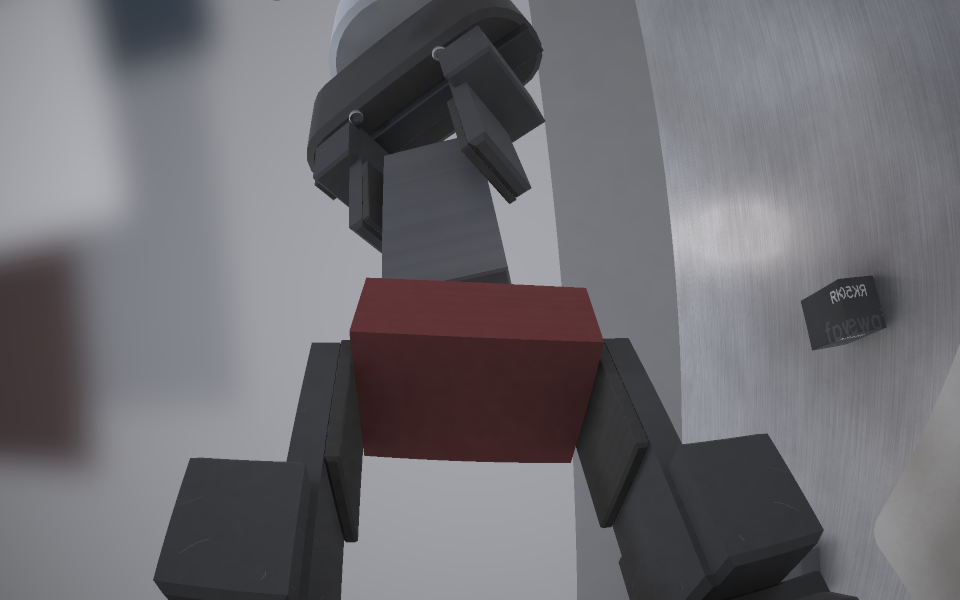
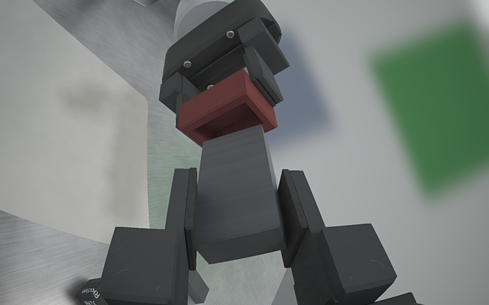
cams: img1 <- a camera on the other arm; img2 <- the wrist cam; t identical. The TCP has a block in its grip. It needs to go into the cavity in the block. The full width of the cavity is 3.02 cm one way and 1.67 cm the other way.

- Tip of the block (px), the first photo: (451, 302)
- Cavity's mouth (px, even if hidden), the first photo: (470, 339)
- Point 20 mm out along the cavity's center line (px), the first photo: (470, 283)
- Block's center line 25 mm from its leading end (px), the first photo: (442, 225)
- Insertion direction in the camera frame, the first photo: [0.00, 0.55, -0.83]
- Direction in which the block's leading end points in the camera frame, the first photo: [0.12, 0.75, -0.65]
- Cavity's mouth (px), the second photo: (227, 126)
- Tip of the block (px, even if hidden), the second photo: (236, 144)
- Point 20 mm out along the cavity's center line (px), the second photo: (229, 161)
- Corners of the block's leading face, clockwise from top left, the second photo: (204, 141), (260, 124), (267, 146), (214, 161)
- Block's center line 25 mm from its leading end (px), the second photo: (238, 183)
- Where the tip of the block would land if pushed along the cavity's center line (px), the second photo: (234, 123)
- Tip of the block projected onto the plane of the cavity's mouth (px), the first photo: (449, 338)
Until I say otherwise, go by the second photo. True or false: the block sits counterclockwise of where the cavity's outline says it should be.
False.
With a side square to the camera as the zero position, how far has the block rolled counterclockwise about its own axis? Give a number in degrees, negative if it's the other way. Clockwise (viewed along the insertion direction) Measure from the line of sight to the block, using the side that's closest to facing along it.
17.2
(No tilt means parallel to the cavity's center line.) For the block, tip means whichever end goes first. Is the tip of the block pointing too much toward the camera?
No
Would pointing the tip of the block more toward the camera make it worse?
No
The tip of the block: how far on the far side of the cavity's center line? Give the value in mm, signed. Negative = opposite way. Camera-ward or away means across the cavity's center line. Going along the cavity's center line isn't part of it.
-2.1
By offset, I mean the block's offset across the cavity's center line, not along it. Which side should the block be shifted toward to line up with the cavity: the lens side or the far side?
the far side
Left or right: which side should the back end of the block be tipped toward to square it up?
Right
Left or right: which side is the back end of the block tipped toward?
Left
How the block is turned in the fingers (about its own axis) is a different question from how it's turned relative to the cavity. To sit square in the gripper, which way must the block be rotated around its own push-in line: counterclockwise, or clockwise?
It must be rotated clockwise, by 23.6 degrees.
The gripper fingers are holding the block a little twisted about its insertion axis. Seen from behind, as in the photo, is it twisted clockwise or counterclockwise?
Counterclockwise
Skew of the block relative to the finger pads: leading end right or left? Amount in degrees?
2.4° right
